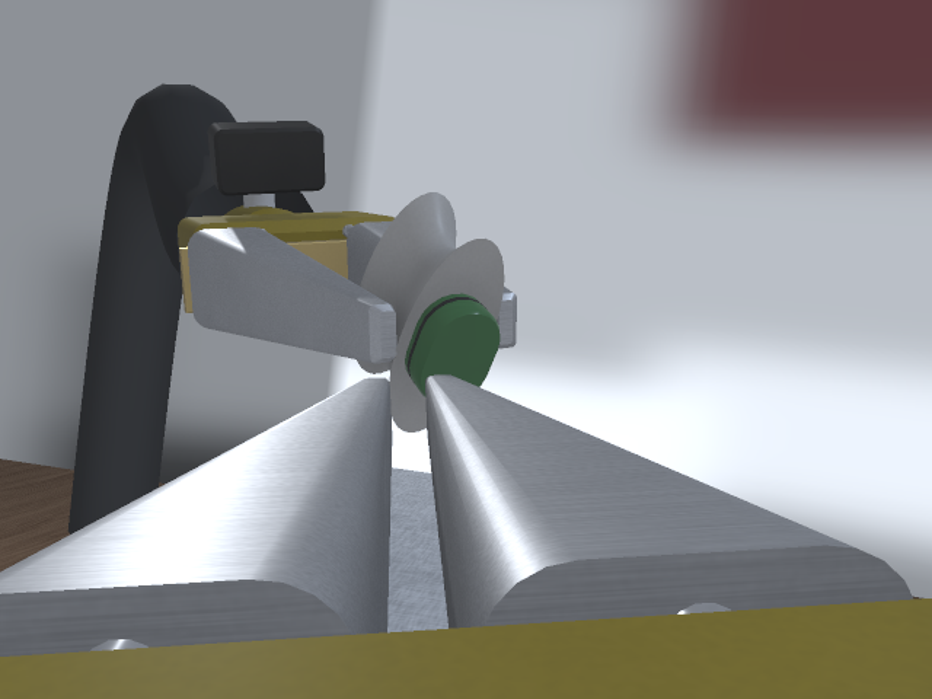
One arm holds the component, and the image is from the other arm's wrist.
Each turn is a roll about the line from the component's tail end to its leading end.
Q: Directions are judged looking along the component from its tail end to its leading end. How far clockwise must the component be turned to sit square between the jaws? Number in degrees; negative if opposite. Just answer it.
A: 13

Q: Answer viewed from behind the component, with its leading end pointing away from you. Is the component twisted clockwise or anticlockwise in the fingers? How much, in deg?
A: Anticlockwise, 13 deg
